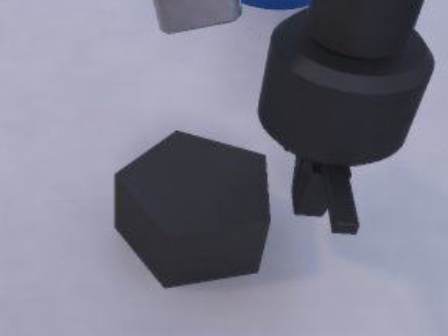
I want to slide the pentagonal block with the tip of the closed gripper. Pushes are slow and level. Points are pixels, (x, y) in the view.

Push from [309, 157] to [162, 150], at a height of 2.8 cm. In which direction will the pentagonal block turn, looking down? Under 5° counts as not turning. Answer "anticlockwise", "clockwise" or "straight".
anticlockwise

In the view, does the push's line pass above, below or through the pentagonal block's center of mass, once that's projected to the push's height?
Above it

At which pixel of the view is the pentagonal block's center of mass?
[195, 208]

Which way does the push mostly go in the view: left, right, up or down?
left
